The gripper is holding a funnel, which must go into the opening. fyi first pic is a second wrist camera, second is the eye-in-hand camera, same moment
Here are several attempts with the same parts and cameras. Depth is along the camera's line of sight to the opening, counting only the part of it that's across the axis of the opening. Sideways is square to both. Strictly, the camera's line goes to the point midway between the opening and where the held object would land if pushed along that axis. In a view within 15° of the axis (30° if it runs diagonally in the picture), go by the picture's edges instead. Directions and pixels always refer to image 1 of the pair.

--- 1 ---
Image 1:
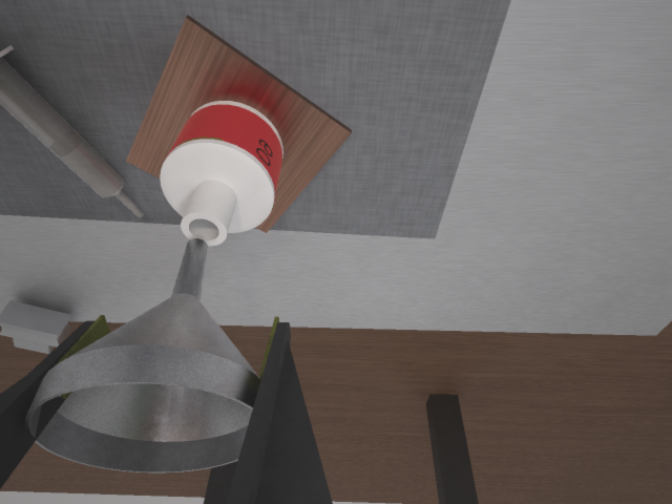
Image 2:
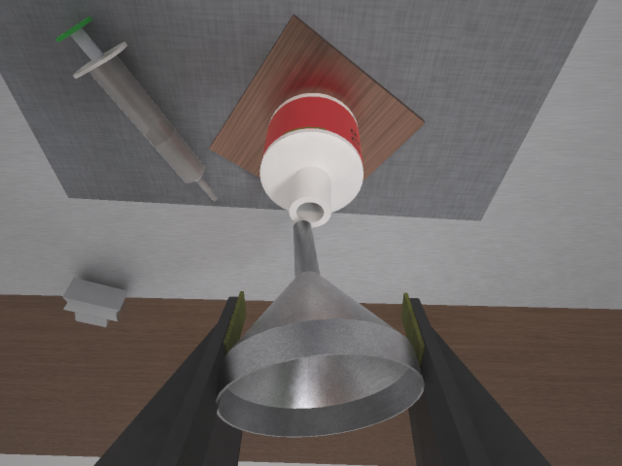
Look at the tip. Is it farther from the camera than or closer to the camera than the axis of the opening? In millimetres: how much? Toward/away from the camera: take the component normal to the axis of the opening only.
7 mm farther
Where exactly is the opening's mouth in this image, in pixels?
(204, 230)
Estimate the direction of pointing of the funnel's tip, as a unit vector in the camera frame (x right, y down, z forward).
[-0.09, -0.71, 0.70]

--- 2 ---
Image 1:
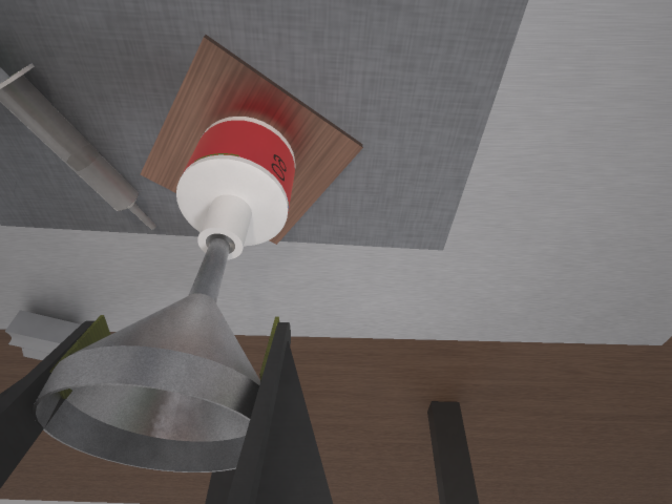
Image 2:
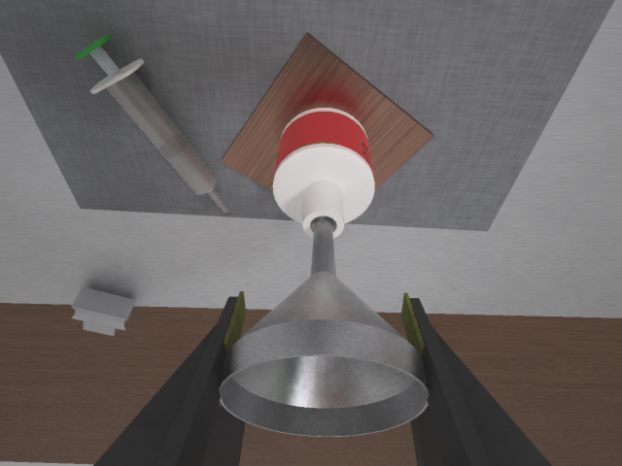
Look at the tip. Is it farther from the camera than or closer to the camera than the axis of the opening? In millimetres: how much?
0 mm
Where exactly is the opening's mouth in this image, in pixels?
(220, 244)
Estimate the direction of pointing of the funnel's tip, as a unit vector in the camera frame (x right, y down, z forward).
[0.03, -0.71, 0.70]

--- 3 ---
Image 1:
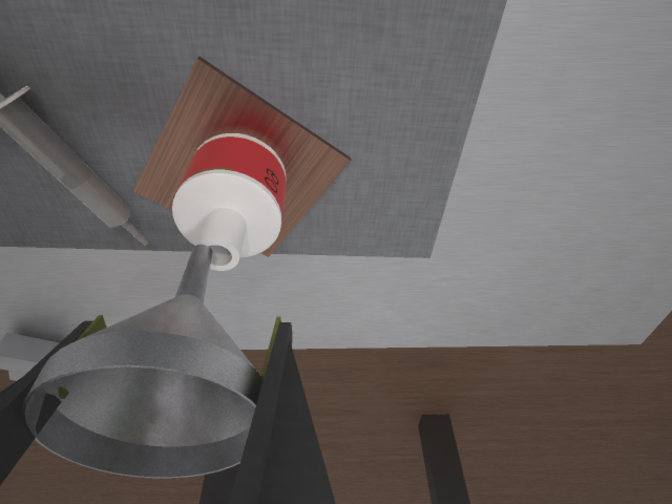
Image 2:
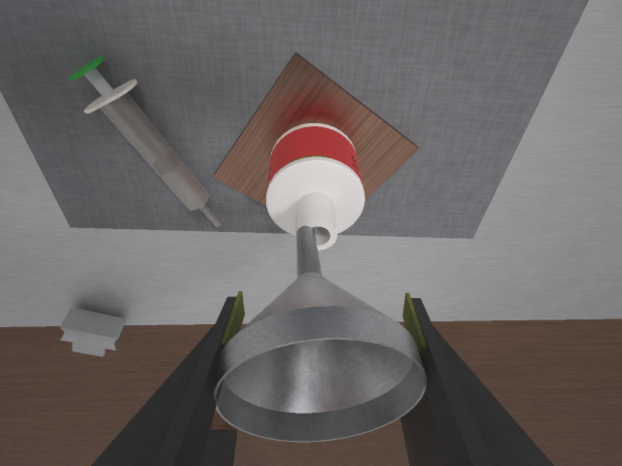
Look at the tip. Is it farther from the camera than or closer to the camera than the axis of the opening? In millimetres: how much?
1 mm closer
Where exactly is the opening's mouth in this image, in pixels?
(217, 255)
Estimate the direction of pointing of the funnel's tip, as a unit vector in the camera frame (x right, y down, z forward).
[-0.07, -0.65, 0.76]

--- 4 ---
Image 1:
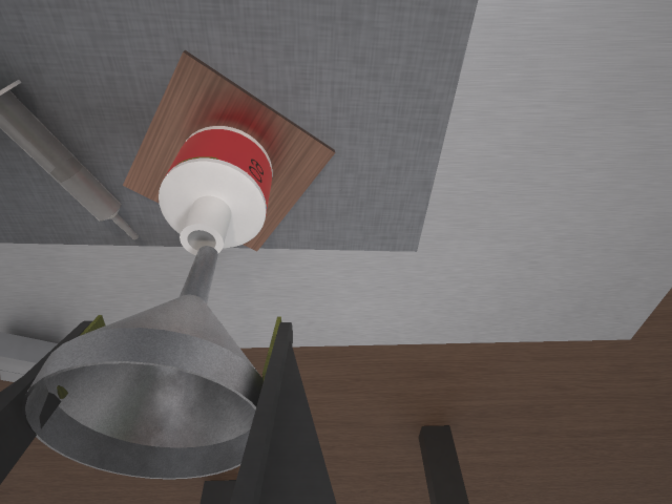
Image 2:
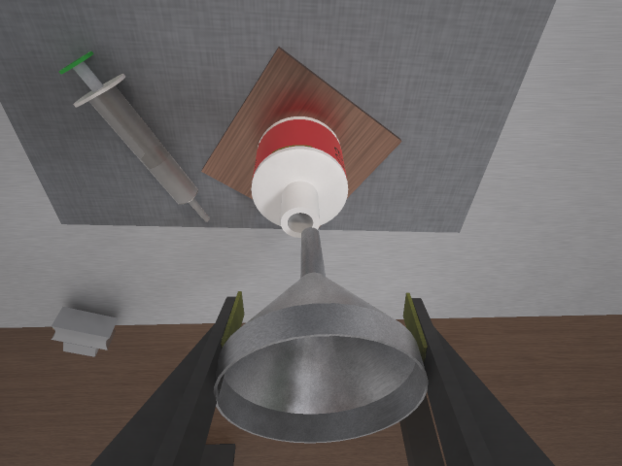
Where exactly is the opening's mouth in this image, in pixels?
(201, 241)
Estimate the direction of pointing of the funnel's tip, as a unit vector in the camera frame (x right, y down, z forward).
[-0.04, -0.63, 0.77]

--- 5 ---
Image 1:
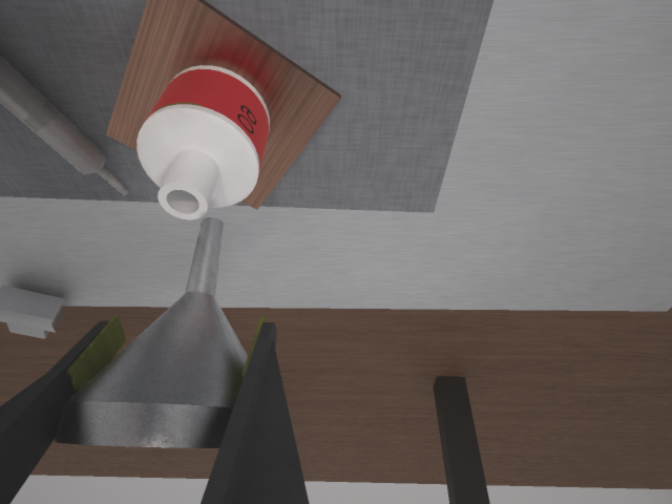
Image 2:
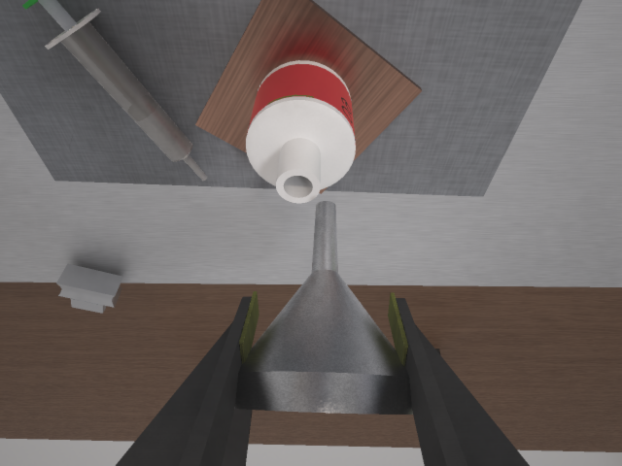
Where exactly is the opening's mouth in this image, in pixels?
(182, 202)
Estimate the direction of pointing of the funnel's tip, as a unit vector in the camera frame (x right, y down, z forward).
[0.03, -0.91, 0.41]
